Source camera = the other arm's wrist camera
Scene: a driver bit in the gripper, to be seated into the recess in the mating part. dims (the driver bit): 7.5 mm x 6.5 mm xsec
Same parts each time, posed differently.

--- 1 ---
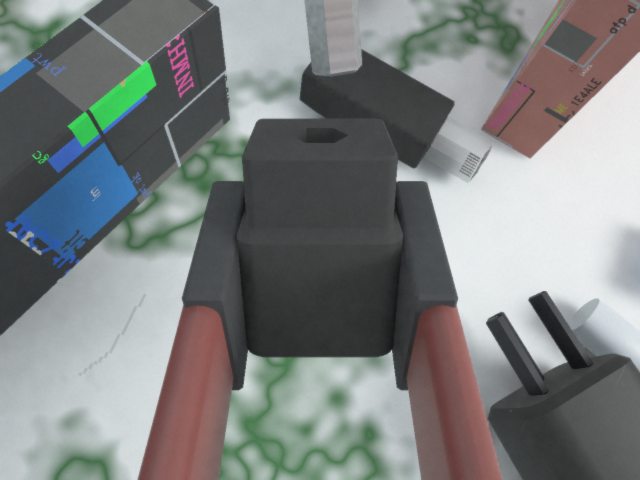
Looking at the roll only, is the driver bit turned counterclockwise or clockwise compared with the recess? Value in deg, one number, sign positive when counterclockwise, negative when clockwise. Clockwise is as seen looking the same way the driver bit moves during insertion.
13
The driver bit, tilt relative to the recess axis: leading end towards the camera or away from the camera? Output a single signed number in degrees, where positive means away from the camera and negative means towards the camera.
0
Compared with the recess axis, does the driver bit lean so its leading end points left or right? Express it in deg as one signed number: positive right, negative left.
6
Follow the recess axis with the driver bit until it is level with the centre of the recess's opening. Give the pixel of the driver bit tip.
(336, 126)

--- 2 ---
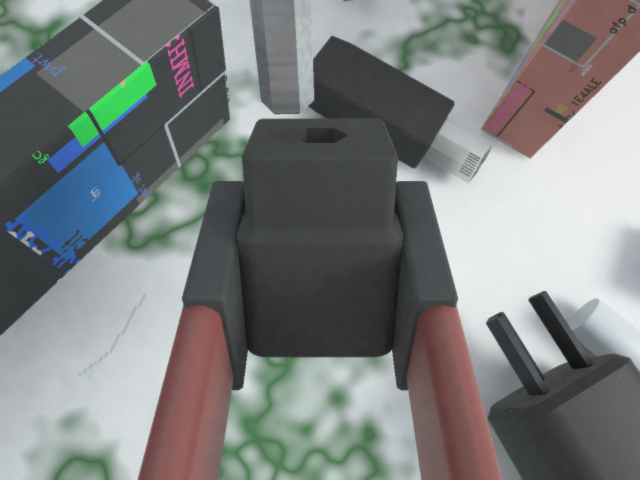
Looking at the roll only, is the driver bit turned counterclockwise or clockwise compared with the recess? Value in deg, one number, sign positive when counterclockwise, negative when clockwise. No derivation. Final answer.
0
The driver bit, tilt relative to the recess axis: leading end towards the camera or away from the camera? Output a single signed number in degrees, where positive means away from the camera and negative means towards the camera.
16
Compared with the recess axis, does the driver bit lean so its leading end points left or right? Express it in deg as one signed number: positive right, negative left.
2
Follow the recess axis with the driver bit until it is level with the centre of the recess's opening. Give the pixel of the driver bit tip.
(288, 133)
